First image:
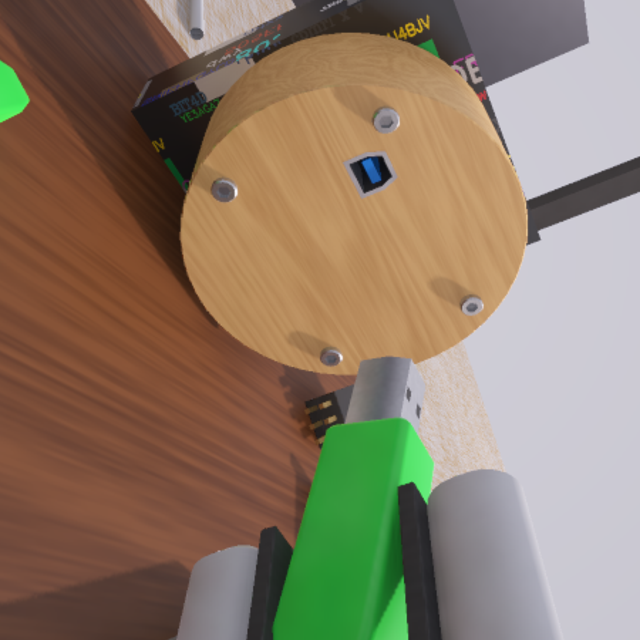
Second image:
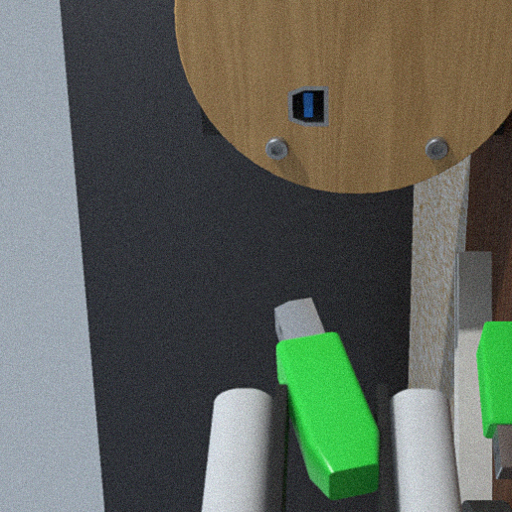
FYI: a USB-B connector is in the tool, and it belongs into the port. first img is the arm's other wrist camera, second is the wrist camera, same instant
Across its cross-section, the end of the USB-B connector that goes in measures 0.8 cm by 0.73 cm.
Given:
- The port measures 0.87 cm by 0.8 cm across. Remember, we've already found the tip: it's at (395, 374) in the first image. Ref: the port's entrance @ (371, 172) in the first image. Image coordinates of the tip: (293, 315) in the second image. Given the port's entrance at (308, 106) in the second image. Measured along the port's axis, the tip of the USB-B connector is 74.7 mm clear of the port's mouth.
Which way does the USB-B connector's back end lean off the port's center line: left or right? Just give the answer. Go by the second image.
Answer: Right
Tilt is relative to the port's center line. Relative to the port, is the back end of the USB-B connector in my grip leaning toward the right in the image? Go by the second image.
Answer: Yes
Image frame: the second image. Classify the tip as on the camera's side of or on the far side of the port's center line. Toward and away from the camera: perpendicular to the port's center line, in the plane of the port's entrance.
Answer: Far side
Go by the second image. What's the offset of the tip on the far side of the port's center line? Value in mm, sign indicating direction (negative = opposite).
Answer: 6.9
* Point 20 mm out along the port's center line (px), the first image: (377, 216)
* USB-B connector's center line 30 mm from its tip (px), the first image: (353, 579)
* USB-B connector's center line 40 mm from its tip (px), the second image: (348, 466)
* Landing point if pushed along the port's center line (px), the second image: (302, 131)
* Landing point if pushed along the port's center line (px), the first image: (366, 146)
